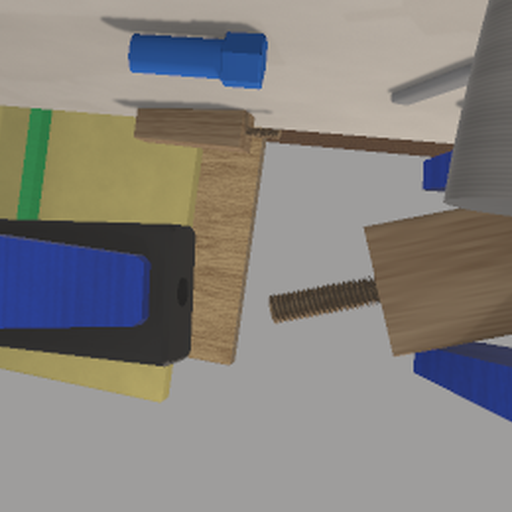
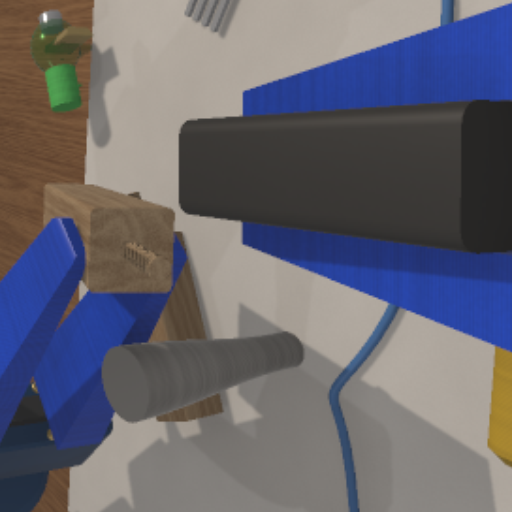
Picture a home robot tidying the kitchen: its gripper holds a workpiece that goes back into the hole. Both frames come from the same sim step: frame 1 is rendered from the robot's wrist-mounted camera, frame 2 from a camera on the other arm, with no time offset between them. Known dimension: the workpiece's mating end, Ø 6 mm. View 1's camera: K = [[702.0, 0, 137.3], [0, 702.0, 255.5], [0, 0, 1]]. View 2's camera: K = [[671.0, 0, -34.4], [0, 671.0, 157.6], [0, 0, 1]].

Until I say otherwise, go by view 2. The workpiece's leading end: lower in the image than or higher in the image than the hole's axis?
Lower

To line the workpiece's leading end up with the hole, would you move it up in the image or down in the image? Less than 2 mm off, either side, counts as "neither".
Up

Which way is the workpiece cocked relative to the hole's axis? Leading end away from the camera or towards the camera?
Towards

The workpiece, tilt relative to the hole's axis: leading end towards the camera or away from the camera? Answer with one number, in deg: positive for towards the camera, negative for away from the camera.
+14

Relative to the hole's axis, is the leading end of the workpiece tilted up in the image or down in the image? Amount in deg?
Down, 6°

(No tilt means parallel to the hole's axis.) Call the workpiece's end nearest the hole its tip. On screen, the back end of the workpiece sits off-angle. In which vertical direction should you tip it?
Down
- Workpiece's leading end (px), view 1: (272, 309)
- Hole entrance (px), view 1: (182, 291)
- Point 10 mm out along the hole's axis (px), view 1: (221, 294)
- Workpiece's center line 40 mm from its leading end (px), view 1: (493, 267)
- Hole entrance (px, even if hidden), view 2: (249, 165)
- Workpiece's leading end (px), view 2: (159, 269)
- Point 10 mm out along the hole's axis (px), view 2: (214, 164)
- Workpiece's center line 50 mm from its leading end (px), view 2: (100, 230)
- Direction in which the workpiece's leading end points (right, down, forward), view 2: [0.08, 0.08, -0.99]
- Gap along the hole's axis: 28.5 mm
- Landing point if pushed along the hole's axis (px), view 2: (247, 292)
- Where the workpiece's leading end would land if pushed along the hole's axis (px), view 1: (140, 299)
